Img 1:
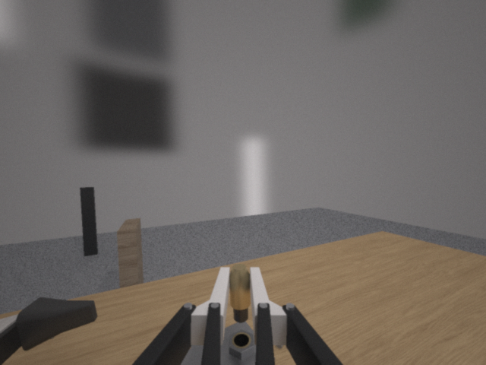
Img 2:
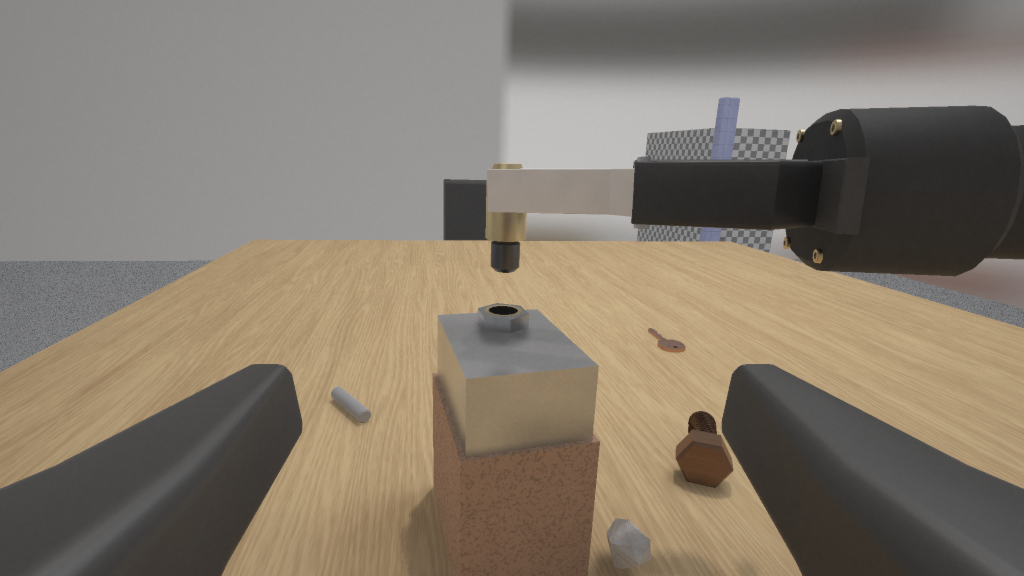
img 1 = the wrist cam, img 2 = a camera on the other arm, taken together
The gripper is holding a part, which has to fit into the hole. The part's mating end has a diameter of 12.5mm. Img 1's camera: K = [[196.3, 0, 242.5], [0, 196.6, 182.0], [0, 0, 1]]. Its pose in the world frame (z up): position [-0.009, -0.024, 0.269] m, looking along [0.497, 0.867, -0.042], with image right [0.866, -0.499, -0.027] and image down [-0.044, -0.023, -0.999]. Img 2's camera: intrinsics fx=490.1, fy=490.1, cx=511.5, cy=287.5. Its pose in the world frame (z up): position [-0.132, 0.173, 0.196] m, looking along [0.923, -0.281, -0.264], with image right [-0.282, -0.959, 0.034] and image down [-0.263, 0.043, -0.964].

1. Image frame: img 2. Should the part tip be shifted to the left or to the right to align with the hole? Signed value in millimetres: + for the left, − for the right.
0
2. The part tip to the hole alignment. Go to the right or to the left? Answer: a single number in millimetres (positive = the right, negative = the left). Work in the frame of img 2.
0
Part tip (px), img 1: (241, 319)
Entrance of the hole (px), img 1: (241, 340)
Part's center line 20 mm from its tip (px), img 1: (240, 295)
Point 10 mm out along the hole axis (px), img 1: (241, 328)
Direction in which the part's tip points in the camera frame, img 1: [0.03, 1.00, 0.04]
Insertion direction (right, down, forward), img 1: [0.03, 1.00, 0.04]
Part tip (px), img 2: (504, 270)
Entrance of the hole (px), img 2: (503, 310)
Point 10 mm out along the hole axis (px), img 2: (503, 288)
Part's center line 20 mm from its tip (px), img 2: (506, 224)
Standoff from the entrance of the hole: 18 mm
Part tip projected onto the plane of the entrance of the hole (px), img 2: (503, 310)
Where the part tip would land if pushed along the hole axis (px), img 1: (241, 340)
